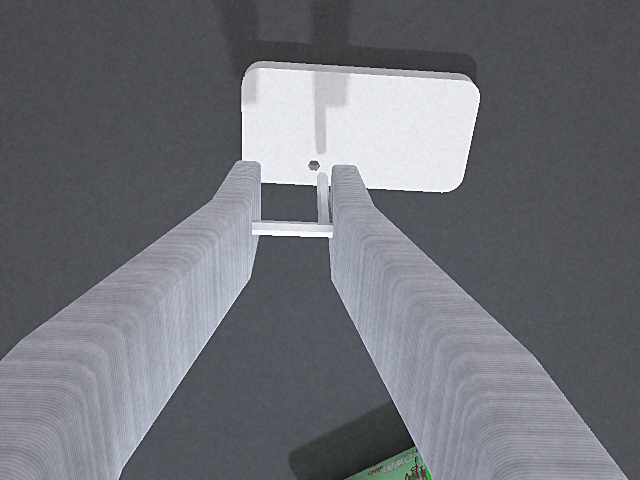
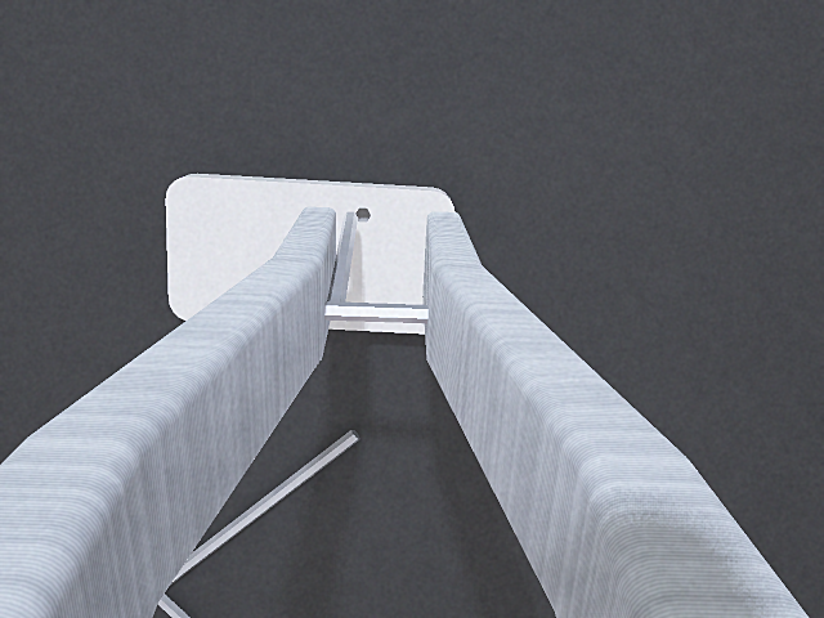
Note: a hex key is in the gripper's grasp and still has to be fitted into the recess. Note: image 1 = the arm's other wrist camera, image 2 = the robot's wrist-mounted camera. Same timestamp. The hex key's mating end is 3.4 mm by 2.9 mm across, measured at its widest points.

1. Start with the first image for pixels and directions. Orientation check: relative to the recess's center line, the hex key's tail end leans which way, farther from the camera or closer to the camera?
closer

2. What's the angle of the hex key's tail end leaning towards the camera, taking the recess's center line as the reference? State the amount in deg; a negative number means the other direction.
11

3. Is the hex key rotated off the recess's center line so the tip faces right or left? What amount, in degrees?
0 deg
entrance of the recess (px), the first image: (313,165)
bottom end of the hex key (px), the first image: (322,176)
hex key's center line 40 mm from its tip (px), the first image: (324,218)
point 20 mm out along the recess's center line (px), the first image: (313,195)
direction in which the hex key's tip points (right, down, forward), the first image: [-0.01, -0.35, 0.93]
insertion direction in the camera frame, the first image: [-0.01, -0.53, 0.85]
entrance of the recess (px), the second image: (362,215)
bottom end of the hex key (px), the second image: (350,217)
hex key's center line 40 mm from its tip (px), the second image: (338,291)
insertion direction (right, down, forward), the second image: [-0.02, -0.28, 0.96]
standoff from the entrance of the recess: 6.8 mm
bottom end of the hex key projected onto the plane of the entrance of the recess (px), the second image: (352,212)
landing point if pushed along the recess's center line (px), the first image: (322,167)

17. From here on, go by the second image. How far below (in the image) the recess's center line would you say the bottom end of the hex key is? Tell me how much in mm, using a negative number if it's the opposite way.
-0.6

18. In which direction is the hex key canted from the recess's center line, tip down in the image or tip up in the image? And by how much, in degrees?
up, 11 deg
